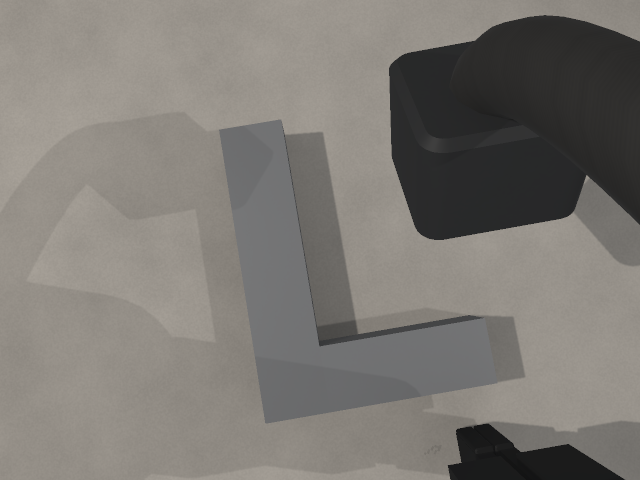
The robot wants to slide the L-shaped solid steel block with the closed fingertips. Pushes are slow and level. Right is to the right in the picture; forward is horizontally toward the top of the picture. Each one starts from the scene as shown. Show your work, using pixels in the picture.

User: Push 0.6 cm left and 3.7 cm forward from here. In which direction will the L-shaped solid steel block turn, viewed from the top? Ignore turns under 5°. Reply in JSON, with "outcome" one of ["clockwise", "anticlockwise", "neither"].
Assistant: Center of mass: (321, 301)
Path: (477, 452) to (456, 342)
Looking along the push, its line passes 4.4 cm right of the center of mass.
Pushing on the right turns it counterclockwise.
Answer: {"outcome": "anticlockwise"}

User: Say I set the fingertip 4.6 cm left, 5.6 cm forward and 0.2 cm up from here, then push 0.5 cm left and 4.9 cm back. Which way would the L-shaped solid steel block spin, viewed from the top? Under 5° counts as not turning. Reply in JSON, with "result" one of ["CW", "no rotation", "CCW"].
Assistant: Center of mass: (321, 301)
Path: (344, 287) to (330, 433)
Looking along the push, its line passes 0.7 cm left of the center of mass.
Pushing on the left turns it clockwise.
Answer: {"result": "CW"}

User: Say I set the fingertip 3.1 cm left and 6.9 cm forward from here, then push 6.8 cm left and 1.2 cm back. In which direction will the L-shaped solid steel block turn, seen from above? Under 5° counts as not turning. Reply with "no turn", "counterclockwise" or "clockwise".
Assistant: Center of mass: (321, 301)
Path: (383, 251) to (191, 283)
Looking along the push, its line passes 1.4 cm right of the center of mass.
Pushing on the right turns it counterclockwise.
Answer: counterclockwise

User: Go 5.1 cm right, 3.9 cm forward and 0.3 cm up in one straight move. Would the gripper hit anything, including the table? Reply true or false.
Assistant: Path of the gripper's tip: (477, 452) to (624, 337)
Height above the table: 0.4 cm to 0.7 cm
Nothing is in the way.
Answer: false

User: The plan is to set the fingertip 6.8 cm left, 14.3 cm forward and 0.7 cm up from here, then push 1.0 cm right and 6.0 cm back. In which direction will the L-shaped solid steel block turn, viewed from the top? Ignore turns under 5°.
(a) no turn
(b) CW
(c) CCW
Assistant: Center of mass: (321, 301)
Path: (280, 41) to (309, 210)
Looking along the push, its line passes 0.1 cm left of the center of mass.
That leaves almost no lever to turn it.
Answer: a

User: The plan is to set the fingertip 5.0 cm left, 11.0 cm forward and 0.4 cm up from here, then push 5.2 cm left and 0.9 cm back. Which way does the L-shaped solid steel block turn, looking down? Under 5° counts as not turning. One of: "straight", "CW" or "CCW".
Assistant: Center of mass: (321, 301)
Path: (331, 133) to (183, 158)
Looking along the push, its line passes 5.7 cm right of the center of mass.
Pushing on the right turns it counterclockwise.
Answer: CCW

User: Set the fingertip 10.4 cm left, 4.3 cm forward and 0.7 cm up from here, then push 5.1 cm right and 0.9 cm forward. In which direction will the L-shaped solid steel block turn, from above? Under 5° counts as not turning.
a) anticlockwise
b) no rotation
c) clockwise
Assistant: Center of mass: (321, 301)
Path: (171, 327) to (323, 301)
The line of the push goes through the center of mass.
That leaves almost no lever to turn it.
Answer: b

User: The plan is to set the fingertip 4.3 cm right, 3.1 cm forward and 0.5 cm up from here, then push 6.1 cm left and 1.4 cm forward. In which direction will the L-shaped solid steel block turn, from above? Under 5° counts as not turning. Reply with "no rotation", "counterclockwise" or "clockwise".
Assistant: Center of mass: (321, 301)
Path: (606, 362) to (423, 321)
Looking along the push, its line passes 0.1 cm right of the center of mass.
That leaves almost no lever to turn it.
Answer: no rotation
